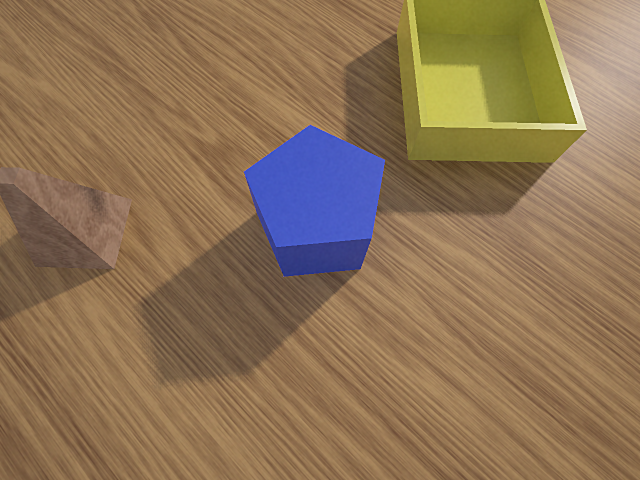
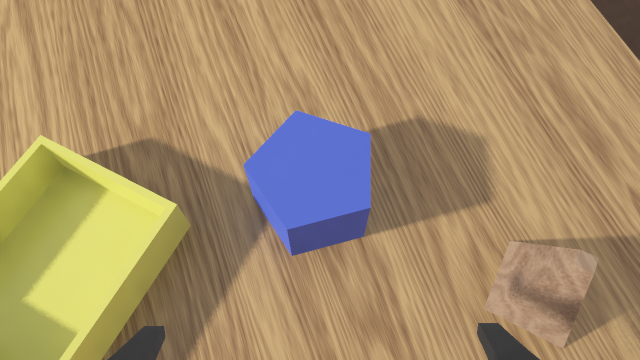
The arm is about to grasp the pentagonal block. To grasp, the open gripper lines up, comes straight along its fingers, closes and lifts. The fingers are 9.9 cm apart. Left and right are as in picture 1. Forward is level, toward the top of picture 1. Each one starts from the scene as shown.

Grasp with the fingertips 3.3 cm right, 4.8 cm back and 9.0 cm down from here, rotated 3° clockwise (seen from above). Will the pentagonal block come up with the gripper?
No

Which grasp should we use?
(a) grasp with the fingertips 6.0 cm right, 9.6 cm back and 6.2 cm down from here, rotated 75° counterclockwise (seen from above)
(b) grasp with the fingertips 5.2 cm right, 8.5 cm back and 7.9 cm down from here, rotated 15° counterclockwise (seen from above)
(b)

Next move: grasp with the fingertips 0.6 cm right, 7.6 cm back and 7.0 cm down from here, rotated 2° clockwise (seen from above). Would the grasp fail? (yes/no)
yes
